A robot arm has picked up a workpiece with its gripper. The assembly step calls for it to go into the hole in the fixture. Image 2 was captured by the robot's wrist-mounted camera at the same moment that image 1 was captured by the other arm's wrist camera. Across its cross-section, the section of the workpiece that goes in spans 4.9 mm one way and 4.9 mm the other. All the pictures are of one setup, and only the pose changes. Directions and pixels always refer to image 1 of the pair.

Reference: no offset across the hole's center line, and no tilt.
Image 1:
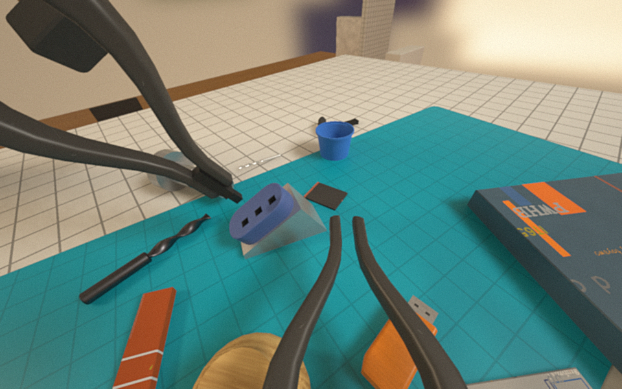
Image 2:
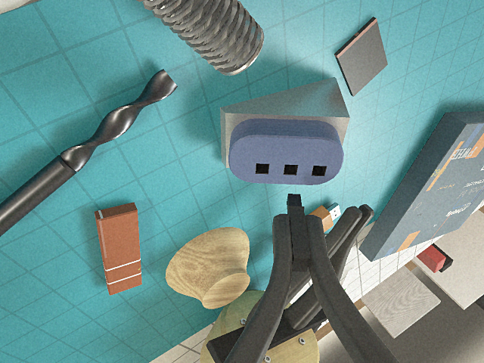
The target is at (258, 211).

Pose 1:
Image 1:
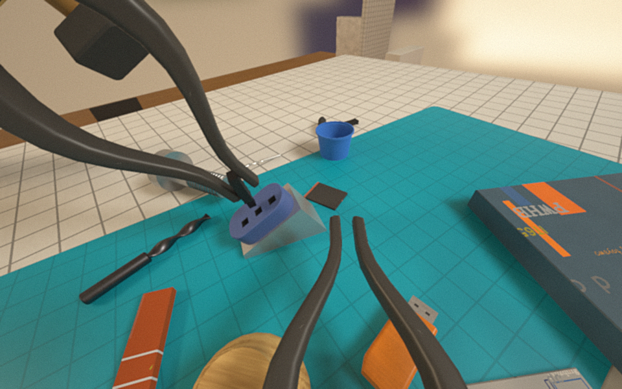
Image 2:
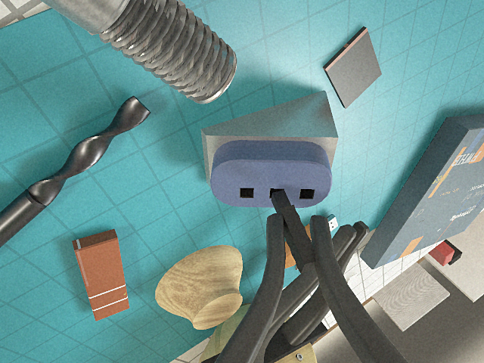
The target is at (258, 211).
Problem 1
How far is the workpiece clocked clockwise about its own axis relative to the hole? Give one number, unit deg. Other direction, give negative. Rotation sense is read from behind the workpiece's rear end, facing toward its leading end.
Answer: 2

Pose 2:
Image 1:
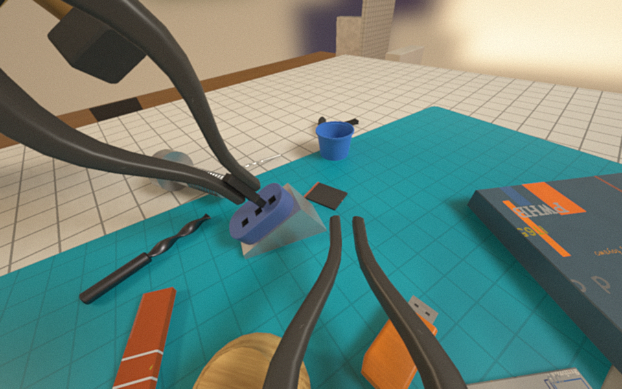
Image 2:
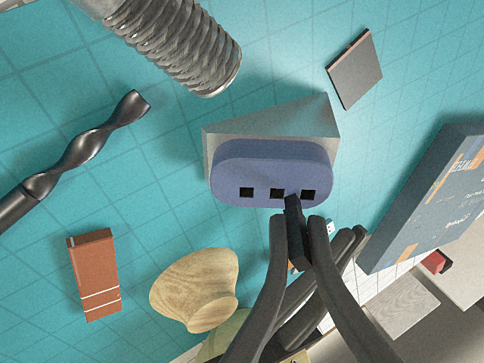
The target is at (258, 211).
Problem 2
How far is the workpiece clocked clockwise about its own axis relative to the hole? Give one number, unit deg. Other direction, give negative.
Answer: -32

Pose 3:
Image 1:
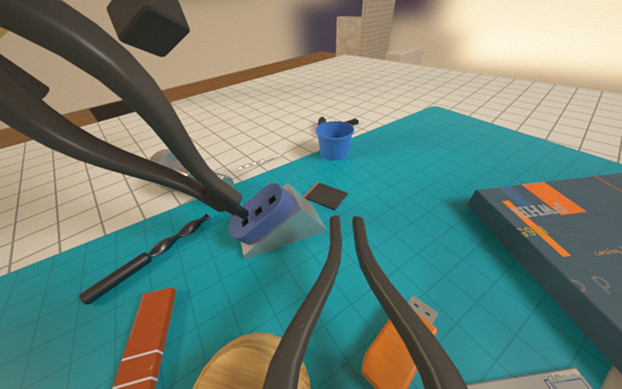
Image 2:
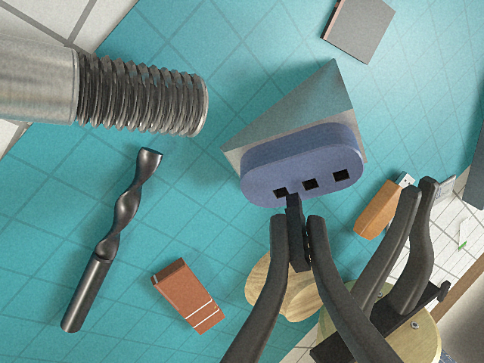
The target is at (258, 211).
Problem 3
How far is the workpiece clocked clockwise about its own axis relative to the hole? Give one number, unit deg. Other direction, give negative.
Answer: 1

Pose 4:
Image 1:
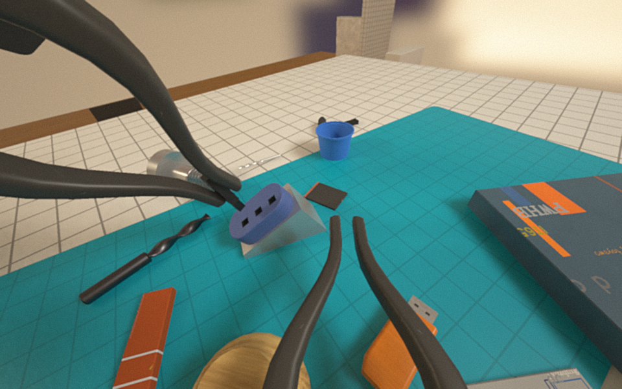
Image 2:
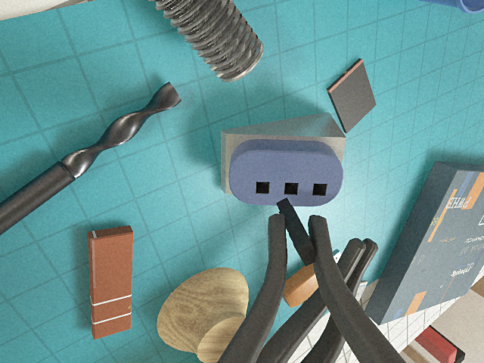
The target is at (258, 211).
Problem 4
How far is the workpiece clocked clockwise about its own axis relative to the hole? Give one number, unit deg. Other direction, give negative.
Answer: -29
